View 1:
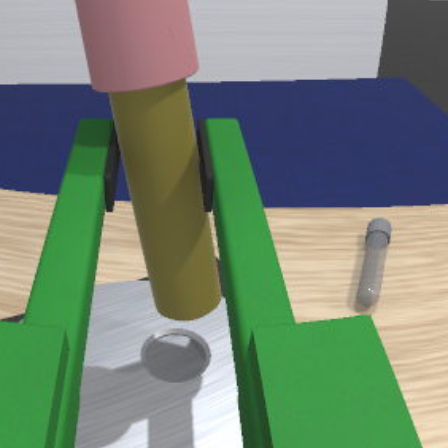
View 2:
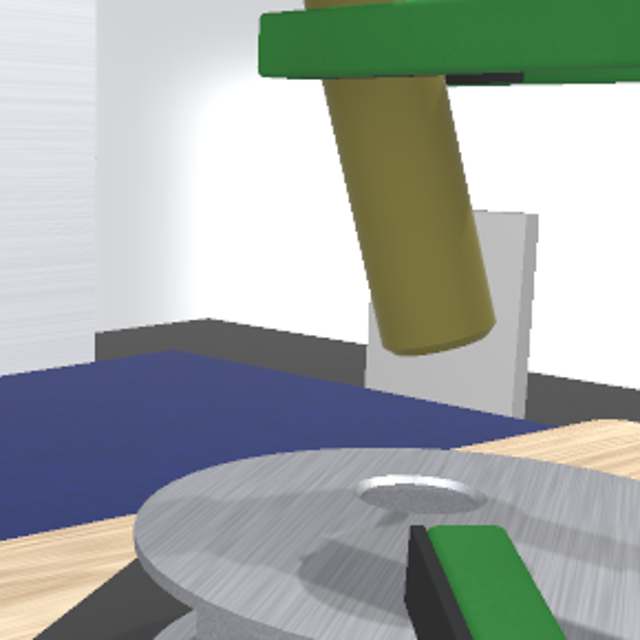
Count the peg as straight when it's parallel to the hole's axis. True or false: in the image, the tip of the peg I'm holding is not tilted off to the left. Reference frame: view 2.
True
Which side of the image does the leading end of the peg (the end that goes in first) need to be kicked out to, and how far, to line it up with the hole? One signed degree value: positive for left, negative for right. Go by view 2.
15°
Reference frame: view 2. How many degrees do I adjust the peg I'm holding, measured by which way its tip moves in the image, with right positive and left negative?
-15°
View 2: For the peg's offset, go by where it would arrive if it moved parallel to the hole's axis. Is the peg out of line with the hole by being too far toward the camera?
No
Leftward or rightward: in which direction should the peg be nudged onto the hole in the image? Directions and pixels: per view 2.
Leftward
